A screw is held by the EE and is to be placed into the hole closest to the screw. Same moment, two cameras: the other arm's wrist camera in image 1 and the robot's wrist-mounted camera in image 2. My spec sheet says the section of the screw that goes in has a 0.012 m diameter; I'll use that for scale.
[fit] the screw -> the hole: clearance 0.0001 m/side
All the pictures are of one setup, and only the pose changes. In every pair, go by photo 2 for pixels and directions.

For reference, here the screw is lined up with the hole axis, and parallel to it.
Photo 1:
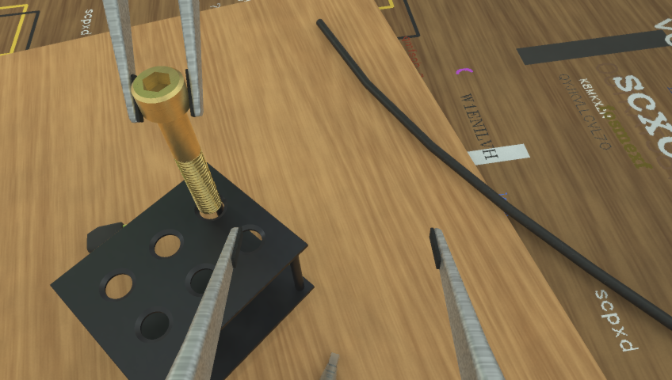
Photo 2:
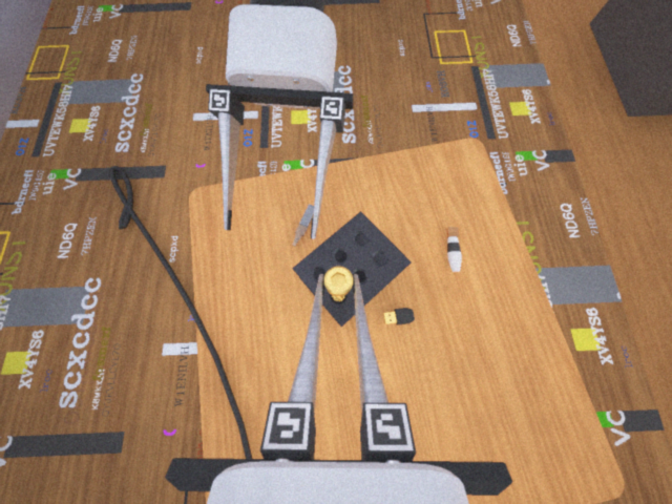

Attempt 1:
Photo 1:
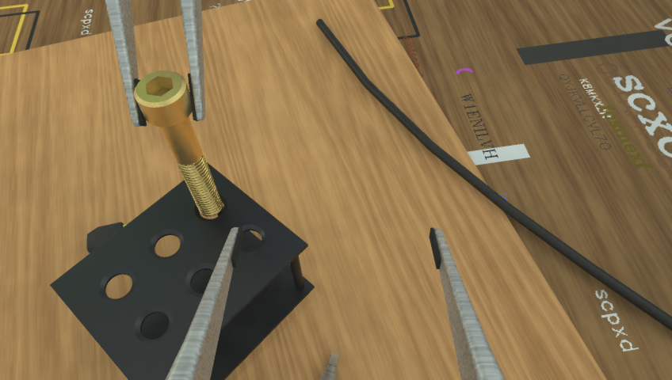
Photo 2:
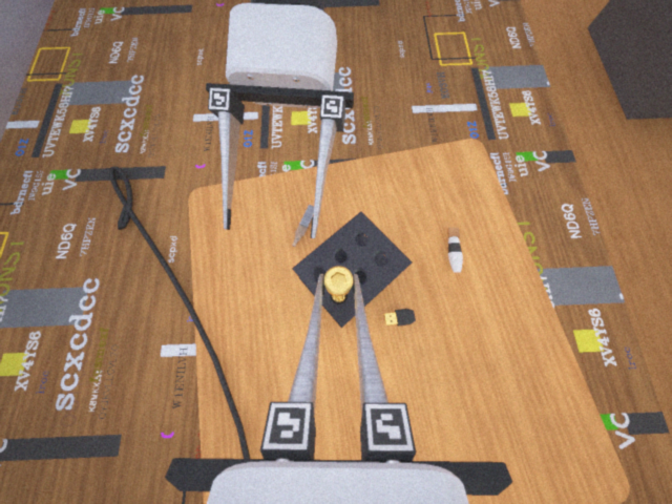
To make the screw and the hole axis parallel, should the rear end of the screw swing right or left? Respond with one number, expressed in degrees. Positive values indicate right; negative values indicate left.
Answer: 0.2

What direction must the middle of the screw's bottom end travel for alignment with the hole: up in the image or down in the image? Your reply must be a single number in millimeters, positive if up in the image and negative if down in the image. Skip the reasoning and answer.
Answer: 0.0

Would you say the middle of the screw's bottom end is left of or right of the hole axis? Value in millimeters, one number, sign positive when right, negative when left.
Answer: 0.0

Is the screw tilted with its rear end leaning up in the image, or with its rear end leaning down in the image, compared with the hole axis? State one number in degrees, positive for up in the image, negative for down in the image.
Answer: -0.1
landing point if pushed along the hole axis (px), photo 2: (338, 295)

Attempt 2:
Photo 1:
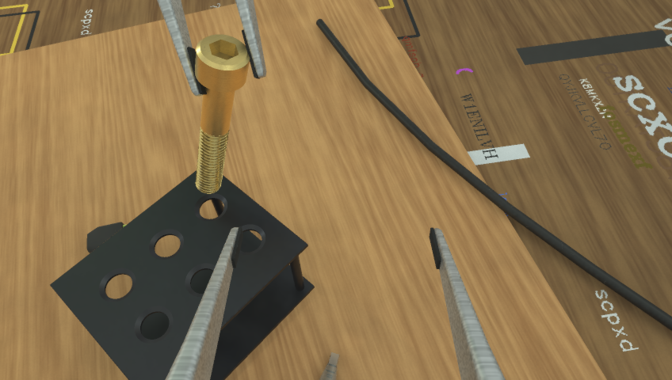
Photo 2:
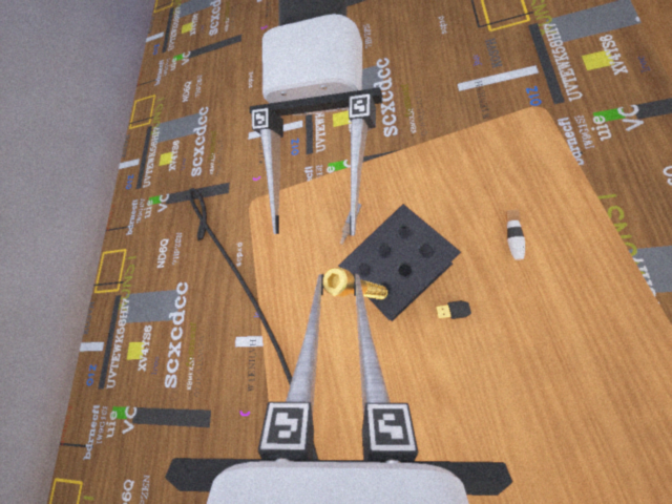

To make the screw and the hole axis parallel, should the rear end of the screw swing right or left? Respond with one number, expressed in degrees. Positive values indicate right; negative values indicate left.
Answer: 17.0

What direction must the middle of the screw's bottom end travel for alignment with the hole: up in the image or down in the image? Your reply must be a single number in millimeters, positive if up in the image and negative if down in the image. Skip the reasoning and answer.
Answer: 4.4

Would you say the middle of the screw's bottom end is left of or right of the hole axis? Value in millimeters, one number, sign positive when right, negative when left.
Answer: -1.6

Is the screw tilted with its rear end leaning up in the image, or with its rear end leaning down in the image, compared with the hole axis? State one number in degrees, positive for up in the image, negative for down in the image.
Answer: -0.5
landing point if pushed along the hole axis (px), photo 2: (382, 294)

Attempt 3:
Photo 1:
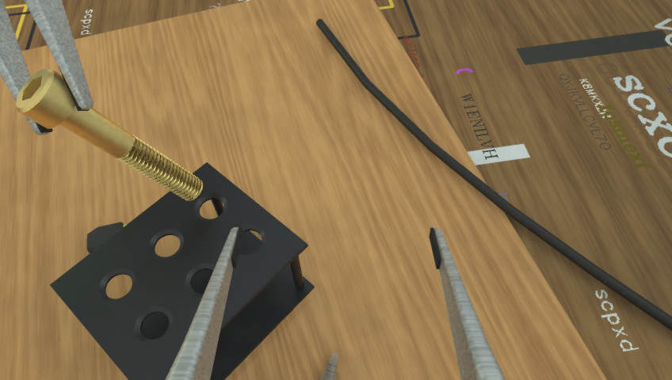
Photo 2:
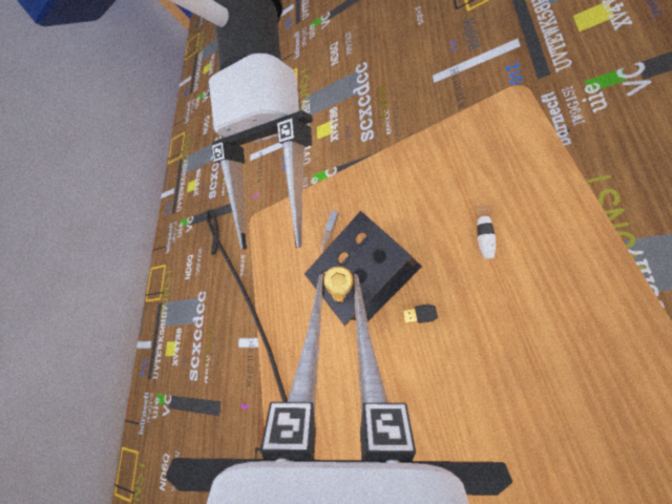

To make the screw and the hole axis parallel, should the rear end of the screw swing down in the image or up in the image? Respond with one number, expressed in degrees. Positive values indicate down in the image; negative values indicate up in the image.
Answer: 6.7

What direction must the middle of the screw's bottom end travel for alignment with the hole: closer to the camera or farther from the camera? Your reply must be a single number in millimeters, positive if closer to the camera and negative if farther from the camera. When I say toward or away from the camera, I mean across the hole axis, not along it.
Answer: -4.7

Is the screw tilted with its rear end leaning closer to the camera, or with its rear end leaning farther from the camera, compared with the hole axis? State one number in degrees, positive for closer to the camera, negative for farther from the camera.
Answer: 26.7
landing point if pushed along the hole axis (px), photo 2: (345, 296)
